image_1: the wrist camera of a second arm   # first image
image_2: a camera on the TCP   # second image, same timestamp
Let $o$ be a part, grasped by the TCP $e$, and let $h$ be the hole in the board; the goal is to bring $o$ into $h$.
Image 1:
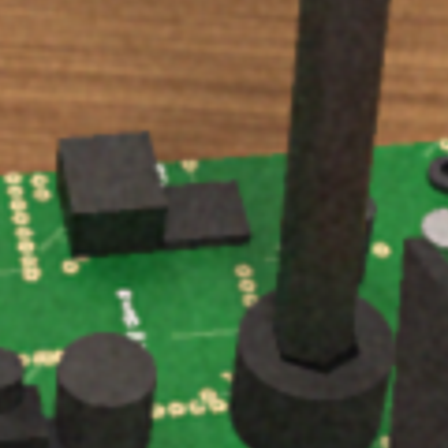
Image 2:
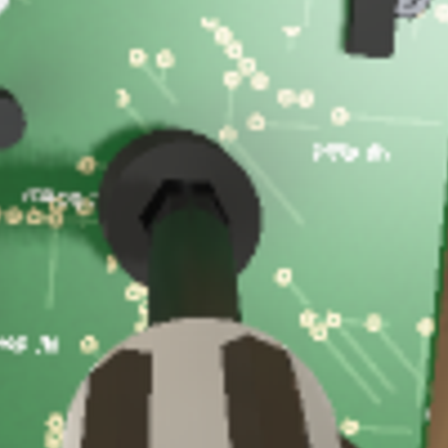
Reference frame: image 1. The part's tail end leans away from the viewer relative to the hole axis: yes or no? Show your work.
If it were straight, the part would be seen about 43° from end-on
It's seen about 48° from end-on
Its tail end leans 48 - 43 = 5° away from the viewer, so its tip points toward the viewer
So: yes

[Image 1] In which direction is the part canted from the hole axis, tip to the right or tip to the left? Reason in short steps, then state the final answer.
Tip at [311, 340]
20 mm back along its center line: [332, 126]
If it were straight, that would be at [343, 145]
The difference has a component of 13.5 px to the left
At about 14.56 px/mm, that's 13.5 / 14.56 = 0.9 mm
Its tail end leans asin(0.9 / 20) = 3° that way, so its tip points to the right
So: right
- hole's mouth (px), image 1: [316, 340]
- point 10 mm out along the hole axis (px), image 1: [331, 247]
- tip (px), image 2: [189, 228]
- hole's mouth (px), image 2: [184, 220]
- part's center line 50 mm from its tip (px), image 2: [196, 358]
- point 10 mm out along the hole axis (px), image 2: [199, 241]
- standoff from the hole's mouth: 0.4 mm
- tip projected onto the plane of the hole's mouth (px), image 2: [188, 227]
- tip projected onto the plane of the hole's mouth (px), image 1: [310, 344]
